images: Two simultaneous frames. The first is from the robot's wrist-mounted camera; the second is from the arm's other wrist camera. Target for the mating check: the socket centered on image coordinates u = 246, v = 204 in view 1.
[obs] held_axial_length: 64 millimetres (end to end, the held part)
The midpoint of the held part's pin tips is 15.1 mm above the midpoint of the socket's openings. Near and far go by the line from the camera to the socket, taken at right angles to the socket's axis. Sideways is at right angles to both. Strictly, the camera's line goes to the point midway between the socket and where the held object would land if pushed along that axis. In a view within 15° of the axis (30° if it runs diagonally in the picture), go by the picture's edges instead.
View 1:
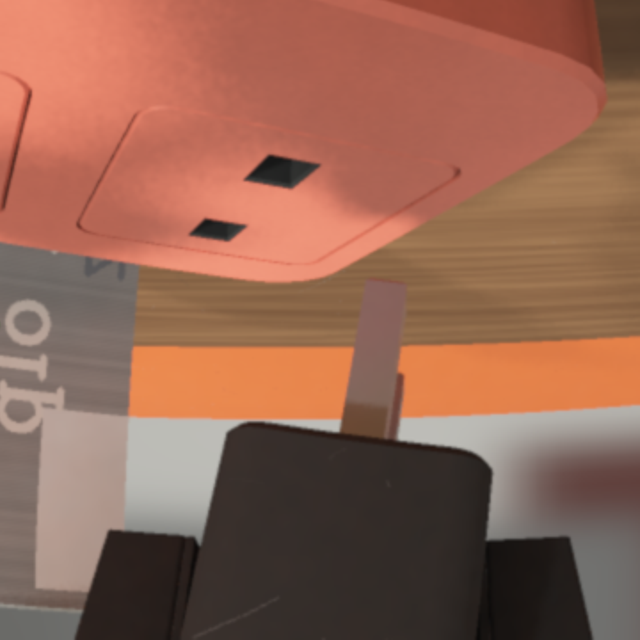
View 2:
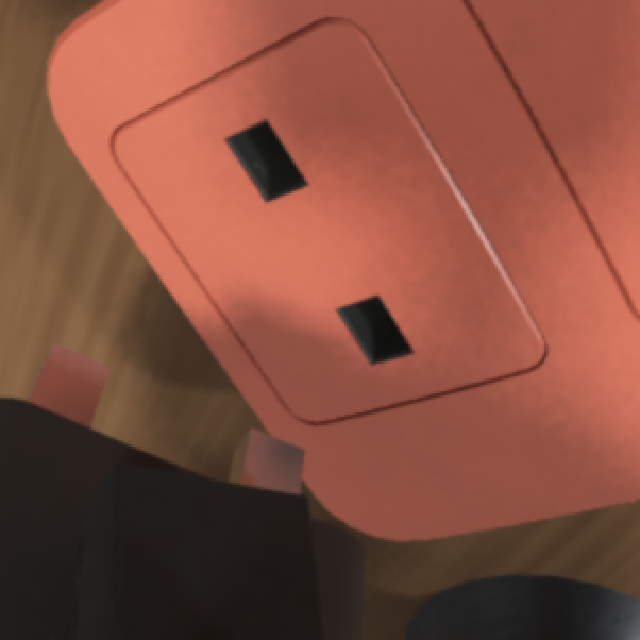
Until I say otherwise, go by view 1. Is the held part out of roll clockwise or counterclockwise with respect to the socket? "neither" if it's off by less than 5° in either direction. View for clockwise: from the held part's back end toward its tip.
Counterclockwise

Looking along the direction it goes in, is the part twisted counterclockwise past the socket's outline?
Yes.

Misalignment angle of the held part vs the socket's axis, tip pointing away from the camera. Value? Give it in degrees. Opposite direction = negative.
14

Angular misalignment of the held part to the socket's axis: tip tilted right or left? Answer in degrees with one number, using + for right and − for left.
9

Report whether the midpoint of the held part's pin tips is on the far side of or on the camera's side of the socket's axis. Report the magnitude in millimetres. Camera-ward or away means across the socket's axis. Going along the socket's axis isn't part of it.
Far side, 2 mm

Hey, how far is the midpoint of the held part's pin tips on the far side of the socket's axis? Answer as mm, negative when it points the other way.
2

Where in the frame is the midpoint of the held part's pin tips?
[388, 340]

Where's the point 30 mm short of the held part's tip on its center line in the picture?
[345, 607]

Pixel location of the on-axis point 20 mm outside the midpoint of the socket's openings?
[237, 378]

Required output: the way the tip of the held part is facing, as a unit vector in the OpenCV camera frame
[0.14, -0.79, 0.60]

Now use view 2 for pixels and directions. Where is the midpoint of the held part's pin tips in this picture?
[174, 407]

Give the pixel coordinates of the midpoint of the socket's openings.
[322, 249]

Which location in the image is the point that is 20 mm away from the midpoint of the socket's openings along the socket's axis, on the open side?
[244, 369]

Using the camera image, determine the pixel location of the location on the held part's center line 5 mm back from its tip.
[166, 441]

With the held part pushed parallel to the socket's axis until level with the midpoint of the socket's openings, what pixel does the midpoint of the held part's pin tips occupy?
[235, 323]

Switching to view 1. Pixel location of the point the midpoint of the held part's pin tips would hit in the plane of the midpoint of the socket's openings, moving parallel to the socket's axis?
[387, 213]
